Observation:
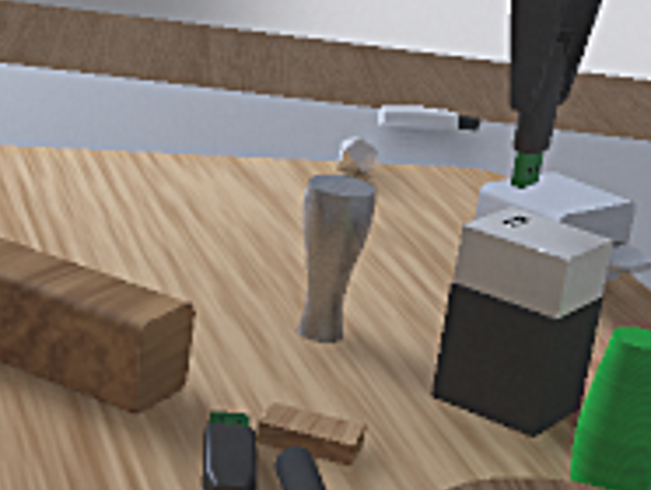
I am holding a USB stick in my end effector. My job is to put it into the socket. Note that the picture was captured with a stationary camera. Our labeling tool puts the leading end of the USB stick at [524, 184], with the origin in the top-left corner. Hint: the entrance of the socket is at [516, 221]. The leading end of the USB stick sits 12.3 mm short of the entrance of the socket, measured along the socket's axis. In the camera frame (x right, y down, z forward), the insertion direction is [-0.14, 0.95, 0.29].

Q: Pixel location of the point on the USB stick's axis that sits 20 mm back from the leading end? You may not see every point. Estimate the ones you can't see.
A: [535, 125]

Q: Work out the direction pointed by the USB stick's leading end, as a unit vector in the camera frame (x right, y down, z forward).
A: [-0.14, 0.95, 0.29]

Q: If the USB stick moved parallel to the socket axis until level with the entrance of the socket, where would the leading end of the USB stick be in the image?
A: [517, 220]

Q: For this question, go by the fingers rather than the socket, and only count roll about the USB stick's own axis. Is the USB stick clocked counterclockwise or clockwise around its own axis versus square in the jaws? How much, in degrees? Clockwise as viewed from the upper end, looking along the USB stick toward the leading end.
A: Hard to tell from this view: probably between 24° clockwise and 20° counterclockwise. A closer look or another angle would help.

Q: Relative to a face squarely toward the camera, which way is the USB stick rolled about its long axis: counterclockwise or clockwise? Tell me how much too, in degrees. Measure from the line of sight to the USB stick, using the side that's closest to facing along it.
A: Hard to tell from this view: probably between 56° clockwise and 12° clockwise. I'd look again from closer, or from another side.

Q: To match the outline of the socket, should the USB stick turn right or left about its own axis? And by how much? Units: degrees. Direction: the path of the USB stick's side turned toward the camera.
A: Can't tell exactly from this view: somewhere between 35° left and 9° right. I'd look again from closer, or from another side.

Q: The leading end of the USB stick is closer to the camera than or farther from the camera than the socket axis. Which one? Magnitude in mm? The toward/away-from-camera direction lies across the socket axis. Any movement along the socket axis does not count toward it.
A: Can't tell exactly from this view: somewhere between 10.0 mm closer and 7.0 mm farther. A closer look or another angle would help.
